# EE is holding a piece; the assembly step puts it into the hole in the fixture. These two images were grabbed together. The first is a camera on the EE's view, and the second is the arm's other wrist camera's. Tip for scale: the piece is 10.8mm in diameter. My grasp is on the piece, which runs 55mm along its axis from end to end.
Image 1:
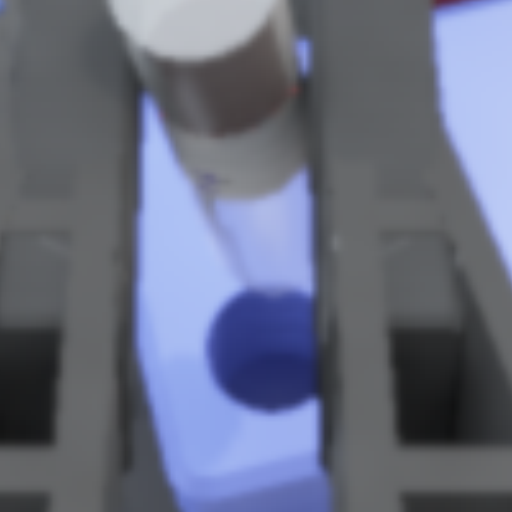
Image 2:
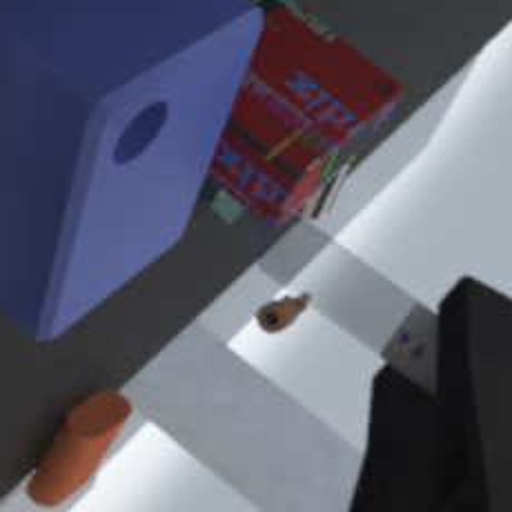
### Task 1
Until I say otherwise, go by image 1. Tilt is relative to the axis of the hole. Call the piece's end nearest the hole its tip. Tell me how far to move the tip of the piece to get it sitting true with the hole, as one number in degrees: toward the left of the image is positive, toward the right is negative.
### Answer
4°

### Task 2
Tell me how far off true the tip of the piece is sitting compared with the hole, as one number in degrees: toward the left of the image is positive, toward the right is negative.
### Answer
-4°

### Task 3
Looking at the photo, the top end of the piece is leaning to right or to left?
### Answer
left

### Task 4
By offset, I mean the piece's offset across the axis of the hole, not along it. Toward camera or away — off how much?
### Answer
2 mm away from the camera.

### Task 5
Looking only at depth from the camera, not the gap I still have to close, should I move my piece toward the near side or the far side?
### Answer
Toward the near side.

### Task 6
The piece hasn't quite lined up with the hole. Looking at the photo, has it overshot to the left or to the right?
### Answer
It has overshot to the right.

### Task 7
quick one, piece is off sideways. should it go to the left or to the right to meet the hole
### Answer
to the left
